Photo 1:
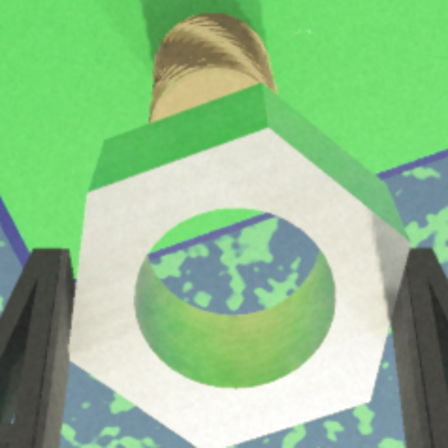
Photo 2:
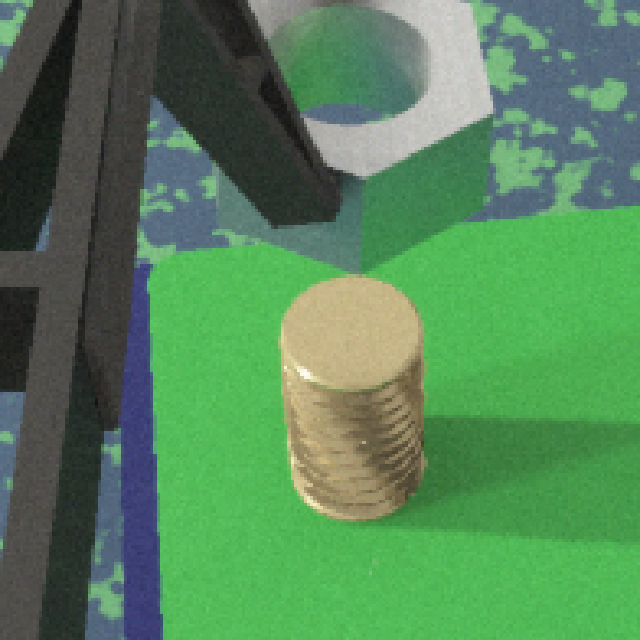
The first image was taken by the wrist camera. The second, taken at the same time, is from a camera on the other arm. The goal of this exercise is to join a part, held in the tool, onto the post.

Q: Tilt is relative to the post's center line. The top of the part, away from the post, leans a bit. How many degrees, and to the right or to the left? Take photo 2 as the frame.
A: 3° to the right

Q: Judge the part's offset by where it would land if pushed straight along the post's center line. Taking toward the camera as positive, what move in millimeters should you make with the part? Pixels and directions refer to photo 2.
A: -1 mm

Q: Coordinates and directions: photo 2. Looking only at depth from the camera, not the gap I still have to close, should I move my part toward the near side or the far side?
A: Toward the far side.
